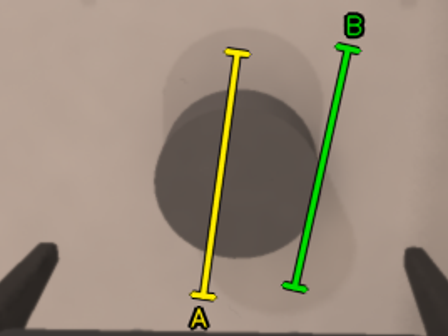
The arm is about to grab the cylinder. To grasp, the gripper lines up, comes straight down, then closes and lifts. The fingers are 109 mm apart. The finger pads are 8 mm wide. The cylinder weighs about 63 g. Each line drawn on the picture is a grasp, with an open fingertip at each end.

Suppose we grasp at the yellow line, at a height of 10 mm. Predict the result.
It's held firmly, and lifts cleanly.
